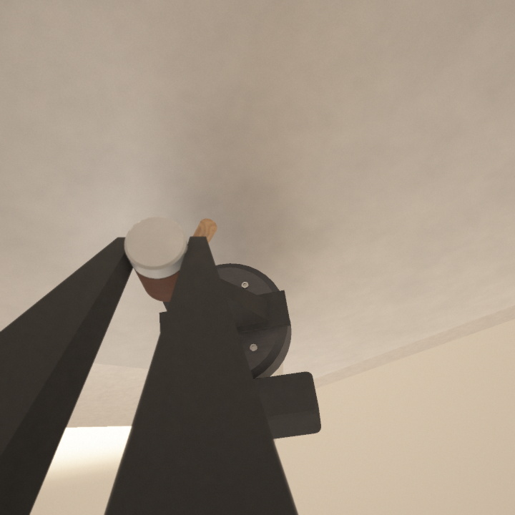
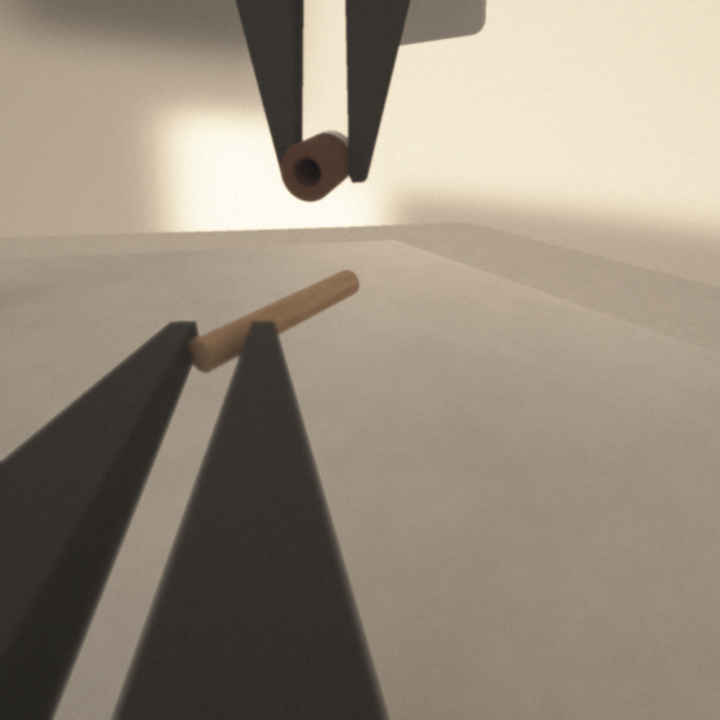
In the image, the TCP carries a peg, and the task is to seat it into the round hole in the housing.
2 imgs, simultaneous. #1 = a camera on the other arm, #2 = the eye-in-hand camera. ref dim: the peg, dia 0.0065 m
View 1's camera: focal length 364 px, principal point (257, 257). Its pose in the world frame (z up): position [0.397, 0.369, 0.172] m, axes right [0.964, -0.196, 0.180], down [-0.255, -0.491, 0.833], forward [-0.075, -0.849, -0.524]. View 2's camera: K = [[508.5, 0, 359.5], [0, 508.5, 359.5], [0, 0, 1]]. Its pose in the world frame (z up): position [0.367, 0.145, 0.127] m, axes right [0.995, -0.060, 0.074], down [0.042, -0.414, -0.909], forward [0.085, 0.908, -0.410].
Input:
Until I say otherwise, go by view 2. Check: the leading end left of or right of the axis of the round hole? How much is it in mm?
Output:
Right, 13.1 mm
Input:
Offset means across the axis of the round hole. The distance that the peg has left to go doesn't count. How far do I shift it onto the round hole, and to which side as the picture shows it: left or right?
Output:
13.1 mm to the left
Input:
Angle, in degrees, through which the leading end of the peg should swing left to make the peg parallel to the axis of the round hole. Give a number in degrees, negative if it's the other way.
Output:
20
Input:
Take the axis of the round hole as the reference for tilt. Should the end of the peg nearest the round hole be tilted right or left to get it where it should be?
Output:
left
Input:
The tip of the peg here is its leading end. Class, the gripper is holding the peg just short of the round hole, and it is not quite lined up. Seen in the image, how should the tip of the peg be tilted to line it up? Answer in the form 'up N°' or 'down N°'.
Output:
up 3°
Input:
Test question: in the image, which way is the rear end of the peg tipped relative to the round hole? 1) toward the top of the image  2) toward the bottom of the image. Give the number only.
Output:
1
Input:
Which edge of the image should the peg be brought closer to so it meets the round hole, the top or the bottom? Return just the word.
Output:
top
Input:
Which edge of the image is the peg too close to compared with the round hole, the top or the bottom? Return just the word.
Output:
bottom
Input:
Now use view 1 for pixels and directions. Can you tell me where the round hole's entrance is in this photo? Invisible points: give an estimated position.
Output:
(168, 278)
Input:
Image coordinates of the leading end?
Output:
(208, 226)
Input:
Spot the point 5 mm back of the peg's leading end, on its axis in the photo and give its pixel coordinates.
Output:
(204, 233)
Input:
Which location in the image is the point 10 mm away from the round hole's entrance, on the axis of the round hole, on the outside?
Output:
(172, 290)
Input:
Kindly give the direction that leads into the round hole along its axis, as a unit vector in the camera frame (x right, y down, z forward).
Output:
[0.09, -0.43, -0.90]
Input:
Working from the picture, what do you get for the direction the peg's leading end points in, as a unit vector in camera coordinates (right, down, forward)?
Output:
[0.42, -0.48, -0.78]
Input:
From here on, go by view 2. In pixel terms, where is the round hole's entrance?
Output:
(306, 173)
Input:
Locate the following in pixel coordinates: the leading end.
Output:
(348, 282)
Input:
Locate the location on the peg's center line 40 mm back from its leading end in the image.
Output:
(233, 339)
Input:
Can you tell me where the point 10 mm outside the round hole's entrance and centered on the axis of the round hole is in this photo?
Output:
(293, 182)
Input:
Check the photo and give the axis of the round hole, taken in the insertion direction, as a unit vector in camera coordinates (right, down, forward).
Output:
[0.22, -0.51, 0.83]
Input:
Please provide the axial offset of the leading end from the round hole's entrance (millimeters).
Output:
11.0 mm
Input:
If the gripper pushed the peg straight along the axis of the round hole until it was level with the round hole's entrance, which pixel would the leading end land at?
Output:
(358, 267)
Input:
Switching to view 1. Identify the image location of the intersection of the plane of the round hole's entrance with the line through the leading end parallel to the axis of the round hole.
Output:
(207, 209)
